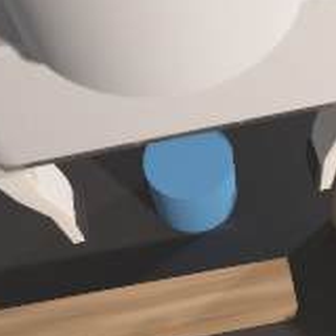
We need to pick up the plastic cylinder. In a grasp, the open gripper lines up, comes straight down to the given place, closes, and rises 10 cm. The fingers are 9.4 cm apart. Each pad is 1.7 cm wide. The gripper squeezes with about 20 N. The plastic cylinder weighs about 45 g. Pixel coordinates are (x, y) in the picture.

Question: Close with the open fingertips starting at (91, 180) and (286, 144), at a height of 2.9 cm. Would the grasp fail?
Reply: No
